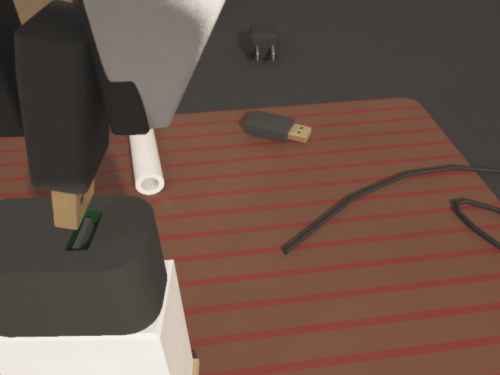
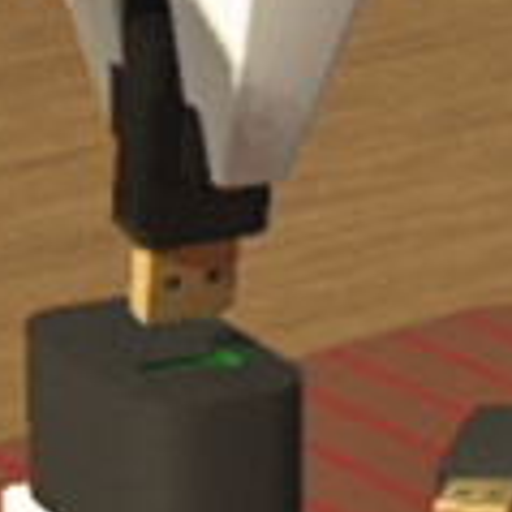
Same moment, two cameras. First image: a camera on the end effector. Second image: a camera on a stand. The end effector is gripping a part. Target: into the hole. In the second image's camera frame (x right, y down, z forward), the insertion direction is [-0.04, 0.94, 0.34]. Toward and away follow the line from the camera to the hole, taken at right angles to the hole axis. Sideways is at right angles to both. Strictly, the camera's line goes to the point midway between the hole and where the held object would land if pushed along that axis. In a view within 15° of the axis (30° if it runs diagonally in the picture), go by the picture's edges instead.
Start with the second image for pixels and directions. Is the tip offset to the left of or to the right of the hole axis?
Left

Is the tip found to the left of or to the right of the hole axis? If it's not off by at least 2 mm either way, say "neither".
neither

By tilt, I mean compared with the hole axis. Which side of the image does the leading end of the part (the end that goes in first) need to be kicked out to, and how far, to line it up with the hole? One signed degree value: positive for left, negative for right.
-5°

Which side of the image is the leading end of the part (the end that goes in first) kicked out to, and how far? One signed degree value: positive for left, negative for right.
5°

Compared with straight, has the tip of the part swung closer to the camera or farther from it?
farther

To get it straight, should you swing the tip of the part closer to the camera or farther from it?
closer

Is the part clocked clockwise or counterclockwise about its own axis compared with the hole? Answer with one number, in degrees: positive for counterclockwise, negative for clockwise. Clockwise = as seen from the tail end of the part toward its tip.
0

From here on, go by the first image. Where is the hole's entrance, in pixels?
(85, 229)

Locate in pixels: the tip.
(75, 208)

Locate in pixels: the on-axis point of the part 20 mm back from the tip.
(71, 129)

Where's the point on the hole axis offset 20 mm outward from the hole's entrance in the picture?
(57, 155)

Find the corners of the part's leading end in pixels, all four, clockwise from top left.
(73, 188), (94, 191), (77, 230), (54, 227)

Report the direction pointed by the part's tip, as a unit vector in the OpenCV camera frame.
[-0.24, 0.74, 0.63]

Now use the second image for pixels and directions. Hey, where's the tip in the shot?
(182, 310)

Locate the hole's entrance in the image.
(187, 363)

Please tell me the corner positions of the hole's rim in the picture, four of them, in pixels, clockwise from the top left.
(132, 364), (225, 350), (243, 361), (149, 376)

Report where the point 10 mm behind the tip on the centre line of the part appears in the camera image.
(187, 239)

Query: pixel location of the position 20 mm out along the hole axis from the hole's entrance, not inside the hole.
(185, 207)

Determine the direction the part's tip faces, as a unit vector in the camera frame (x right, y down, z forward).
[-0.15, 0.83, 0.53]

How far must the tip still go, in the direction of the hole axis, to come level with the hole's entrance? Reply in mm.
6.9 mm

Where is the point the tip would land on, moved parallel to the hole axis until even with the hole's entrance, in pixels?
(182, 364)

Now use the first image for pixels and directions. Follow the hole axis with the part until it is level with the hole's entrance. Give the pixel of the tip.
(84, 231)
